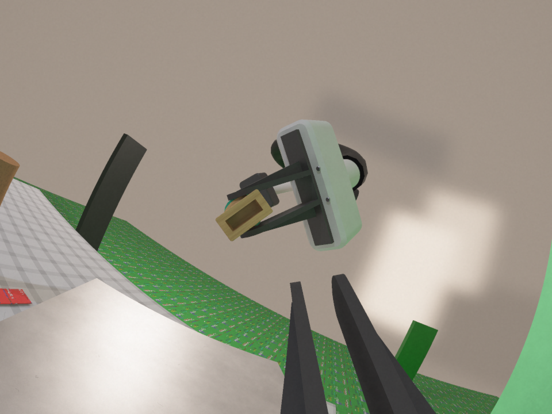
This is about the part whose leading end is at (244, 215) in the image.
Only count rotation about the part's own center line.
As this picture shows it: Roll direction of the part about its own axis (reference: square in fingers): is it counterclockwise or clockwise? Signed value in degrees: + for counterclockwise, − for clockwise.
18
